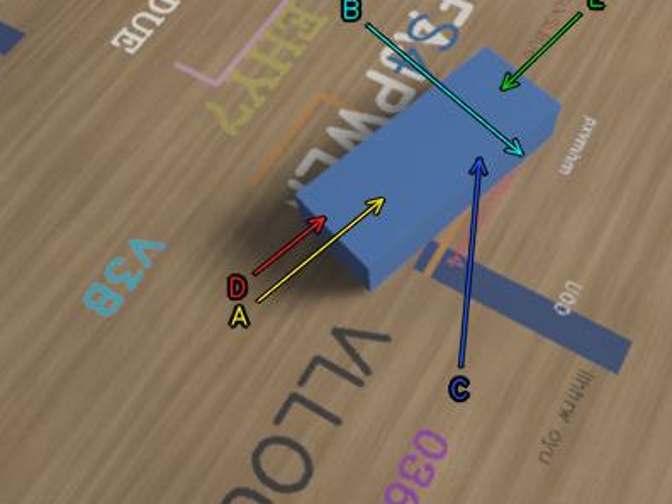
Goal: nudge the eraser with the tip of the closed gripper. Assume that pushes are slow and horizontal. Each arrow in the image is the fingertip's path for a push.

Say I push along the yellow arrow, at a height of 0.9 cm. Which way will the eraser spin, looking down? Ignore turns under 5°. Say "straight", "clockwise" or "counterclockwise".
straight
